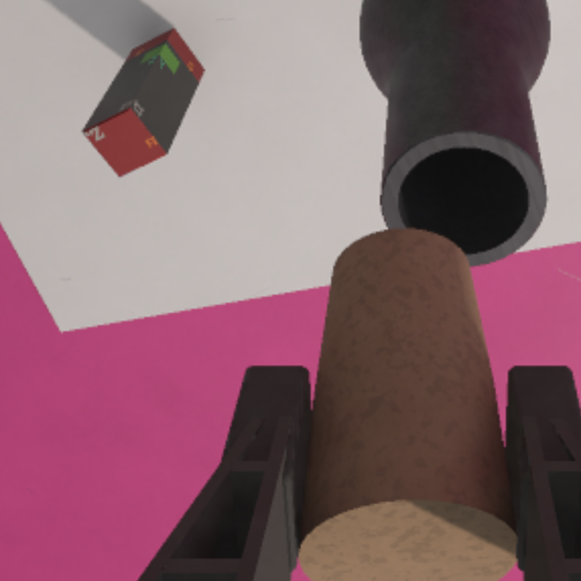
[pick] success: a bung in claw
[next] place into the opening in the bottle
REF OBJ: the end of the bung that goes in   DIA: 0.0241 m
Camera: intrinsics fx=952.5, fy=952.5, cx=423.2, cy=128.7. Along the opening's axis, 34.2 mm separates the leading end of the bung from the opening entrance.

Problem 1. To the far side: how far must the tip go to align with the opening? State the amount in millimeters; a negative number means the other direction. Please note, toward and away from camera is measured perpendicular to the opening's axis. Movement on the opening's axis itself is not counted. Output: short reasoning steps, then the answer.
Tip at (401, 276), opening at (463, 202)
Gap along the axis ≈ 34.2 mm
Pushed straight in, it lands at (406, 154)
Its miss has a component of 48.4 px to the near side
Scale that way ≈ 4.56 px/mm
Offset = 48.4 / 4.56 = 10.6 mm
Final answer: 10.6
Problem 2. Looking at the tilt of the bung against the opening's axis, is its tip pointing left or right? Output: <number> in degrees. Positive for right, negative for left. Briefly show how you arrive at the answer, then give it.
Tip at (401, 276)
30 mm back along its center line: (406, 459)
If it were straight, that would be at (395, 433)
The difference has a component of 10.7 px right
At about 8.06 px/mm, that's 10.7 / 8.06 = 1.3 mm
Its back end leans asin(1.3 / 30) = 2° that way, so its tip points left
Final answer: -2
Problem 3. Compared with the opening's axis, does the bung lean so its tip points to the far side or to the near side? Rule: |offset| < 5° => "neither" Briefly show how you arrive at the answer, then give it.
If it were straight, the bung would be seen about 39° from end-on
It's seen about 49° from end-on
Its back end leans 49 - 39 = 10° to the far side, so its tip points to the near side
Final answer: near side
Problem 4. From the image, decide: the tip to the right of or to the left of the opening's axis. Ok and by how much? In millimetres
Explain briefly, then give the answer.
Tip at (401, 276), opening at (463, 202)
Gap along the axis ≈ 34.2 mm
Pushed straight in, it lands at (406, 154)
Its miss has a component of 56.6 px left
Scale that way ≈ 5.46 px/mm
Offset = 56.6 / 5.46 = 10.4 mm
Final answer: left, 10.4 mm
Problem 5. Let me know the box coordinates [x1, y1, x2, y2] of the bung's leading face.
[332, 228, 470, 319]
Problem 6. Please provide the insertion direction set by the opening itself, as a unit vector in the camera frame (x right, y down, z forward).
[0.01, -0.51, 0.86]
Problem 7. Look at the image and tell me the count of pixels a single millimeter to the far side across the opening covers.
4.4
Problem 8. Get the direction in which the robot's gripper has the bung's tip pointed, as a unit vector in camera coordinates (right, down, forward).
[-0.04, -0.65, 0.76]
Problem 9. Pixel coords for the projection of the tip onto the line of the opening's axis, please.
(470, 329)
